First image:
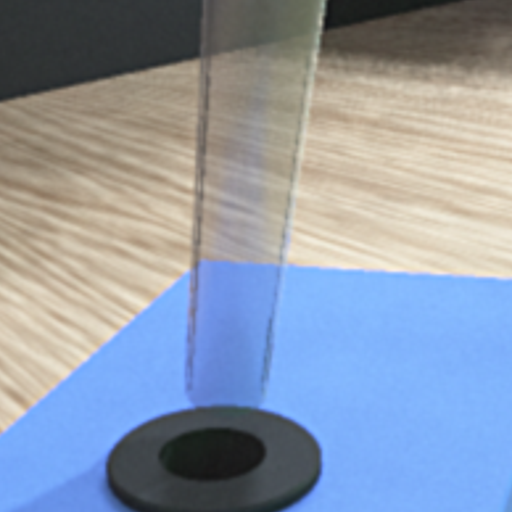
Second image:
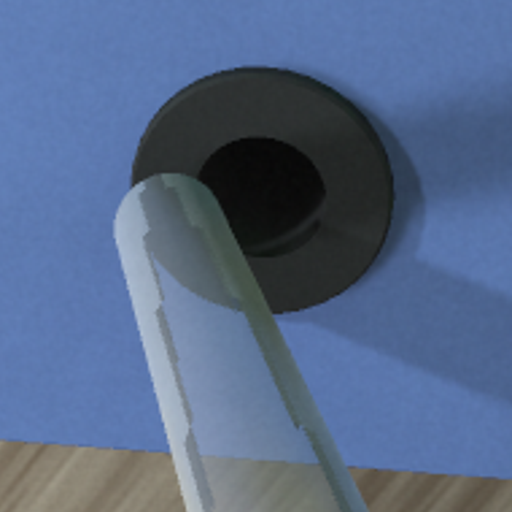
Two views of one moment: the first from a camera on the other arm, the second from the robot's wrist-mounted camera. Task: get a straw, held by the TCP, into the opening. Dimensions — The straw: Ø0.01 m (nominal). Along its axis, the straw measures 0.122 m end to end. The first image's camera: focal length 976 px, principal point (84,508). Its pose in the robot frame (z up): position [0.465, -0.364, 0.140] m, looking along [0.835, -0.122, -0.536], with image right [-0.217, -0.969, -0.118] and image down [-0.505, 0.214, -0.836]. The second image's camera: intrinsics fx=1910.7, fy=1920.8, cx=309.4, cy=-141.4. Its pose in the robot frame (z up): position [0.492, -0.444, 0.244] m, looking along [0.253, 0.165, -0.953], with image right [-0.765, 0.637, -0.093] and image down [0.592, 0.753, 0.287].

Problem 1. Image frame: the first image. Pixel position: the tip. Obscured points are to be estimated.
(225,387)

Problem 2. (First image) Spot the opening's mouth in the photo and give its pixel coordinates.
(212,453)

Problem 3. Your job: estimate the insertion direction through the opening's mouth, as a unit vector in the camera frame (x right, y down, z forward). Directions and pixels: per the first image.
[0.12, 0.84, 0.54]

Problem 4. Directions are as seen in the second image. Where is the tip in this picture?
(168,226)

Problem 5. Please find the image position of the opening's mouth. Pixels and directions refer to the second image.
(260,197)

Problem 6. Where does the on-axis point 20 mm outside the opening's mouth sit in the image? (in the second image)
(232,307)

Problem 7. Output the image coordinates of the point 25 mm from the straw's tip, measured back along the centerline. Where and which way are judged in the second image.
(200,310)

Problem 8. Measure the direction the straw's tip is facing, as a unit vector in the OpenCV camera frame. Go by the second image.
[-0.17, -0.08, 0.98]

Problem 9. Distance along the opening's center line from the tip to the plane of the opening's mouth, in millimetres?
4.5 mm

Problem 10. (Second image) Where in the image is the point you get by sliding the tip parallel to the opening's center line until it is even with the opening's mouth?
(176,204)

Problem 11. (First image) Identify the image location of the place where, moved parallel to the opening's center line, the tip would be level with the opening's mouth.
(227,420)

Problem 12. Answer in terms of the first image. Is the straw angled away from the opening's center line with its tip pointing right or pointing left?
Left

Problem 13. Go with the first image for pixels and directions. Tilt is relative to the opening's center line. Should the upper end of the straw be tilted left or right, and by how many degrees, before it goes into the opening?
Left, 6 degrees

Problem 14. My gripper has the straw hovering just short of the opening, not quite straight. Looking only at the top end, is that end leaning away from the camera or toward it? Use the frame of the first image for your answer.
Toward the camera.

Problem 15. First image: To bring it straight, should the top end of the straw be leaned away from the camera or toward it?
Lean it 19 degrees away from the camera.

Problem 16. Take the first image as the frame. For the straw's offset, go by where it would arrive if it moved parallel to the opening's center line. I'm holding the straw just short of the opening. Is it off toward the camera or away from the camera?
It's off away from the camera.

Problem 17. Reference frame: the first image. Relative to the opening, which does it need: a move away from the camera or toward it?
toward

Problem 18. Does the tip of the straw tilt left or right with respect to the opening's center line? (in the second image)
Left
